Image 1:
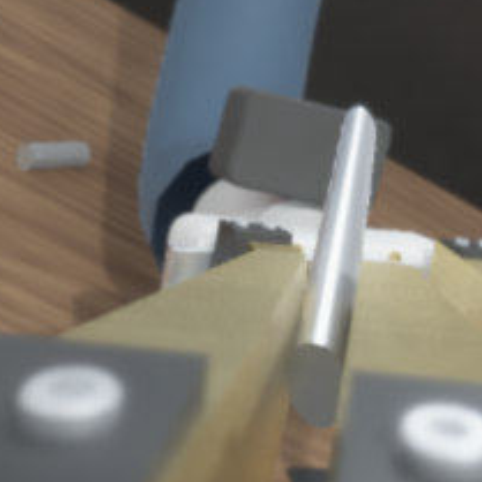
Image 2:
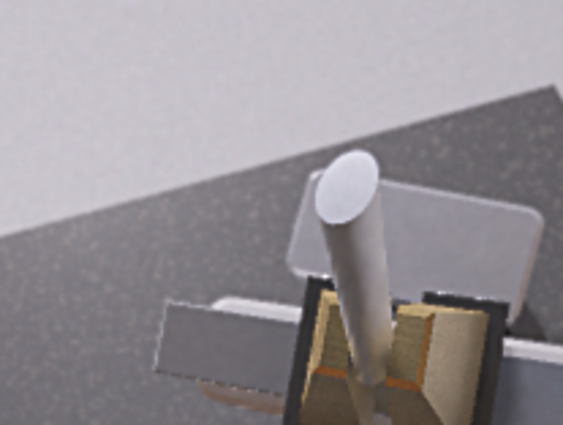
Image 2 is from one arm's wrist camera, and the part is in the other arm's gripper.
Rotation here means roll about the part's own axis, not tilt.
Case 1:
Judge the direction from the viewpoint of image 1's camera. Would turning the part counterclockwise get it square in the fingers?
no
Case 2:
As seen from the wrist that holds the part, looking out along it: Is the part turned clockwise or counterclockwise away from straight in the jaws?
counterclockwise
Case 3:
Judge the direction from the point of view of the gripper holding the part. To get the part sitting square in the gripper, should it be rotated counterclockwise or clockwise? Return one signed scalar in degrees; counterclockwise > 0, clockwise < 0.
-14
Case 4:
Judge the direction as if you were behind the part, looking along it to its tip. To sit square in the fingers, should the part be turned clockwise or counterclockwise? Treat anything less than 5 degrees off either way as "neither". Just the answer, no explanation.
clockwise
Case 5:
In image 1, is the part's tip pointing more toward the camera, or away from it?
away
